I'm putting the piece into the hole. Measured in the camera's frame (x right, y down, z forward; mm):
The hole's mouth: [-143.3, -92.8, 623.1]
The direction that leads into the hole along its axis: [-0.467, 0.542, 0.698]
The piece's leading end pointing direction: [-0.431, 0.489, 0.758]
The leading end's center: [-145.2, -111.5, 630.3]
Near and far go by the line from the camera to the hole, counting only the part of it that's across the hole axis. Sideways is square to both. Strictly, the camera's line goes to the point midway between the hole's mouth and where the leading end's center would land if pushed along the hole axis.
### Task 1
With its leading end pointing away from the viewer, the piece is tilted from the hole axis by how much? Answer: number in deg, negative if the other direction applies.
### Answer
5

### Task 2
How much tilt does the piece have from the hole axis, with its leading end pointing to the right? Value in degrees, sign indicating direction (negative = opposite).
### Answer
1

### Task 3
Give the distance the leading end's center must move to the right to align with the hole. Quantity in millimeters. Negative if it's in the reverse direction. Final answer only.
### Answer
7.4

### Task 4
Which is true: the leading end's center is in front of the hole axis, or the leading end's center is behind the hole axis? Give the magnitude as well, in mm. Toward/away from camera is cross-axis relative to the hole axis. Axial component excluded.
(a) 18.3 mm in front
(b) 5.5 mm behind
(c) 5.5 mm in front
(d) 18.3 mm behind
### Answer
d
